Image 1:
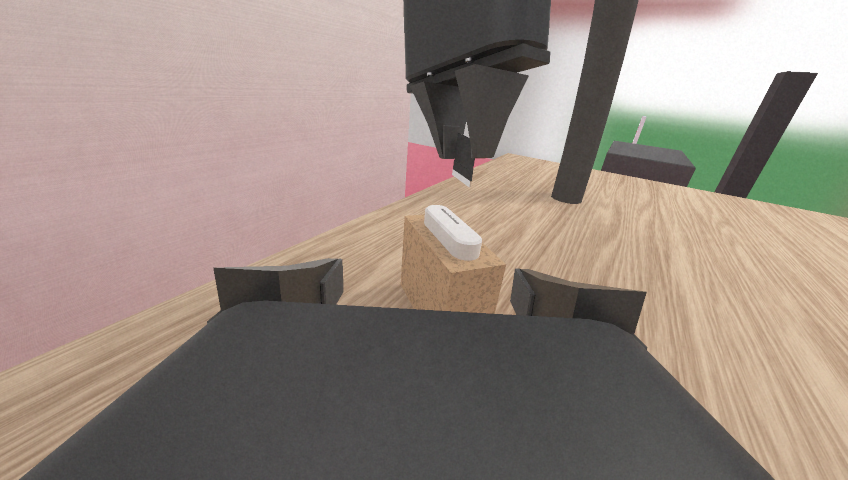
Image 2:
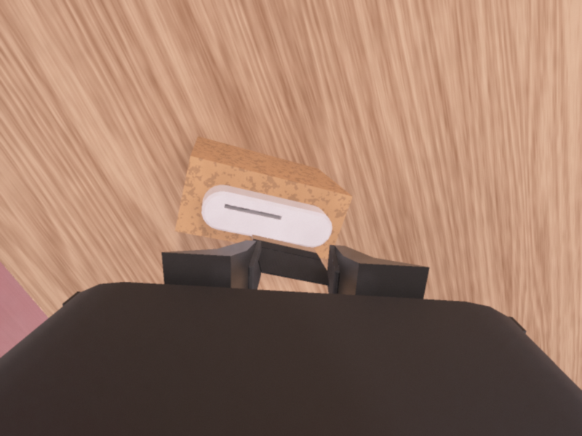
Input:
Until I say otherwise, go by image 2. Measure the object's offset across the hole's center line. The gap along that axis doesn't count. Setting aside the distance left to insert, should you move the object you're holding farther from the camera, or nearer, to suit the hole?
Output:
Nearer

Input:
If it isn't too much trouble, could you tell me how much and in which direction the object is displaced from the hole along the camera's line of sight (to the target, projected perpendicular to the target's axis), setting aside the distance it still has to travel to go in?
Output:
5.5 mm away from the camera

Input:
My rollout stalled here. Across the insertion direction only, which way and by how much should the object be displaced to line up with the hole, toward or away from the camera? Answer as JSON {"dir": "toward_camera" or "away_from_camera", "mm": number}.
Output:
{"dir": "toward_camera", "mm": 5.5}

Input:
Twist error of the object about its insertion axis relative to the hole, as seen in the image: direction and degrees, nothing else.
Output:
clockwise 2°

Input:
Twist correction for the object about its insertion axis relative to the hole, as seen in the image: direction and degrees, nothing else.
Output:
counterclockwise 2°

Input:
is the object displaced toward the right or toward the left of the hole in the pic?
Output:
toward the right

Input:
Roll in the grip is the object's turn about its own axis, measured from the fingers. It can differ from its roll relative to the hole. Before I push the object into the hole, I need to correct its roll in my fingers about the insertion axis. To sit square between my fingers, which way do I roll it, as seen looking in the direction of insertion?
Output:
Counterclockwise

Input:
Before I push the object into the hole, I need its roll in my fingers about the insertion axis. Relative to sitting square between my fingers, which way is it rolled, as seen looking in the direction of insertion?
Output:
Clockwise
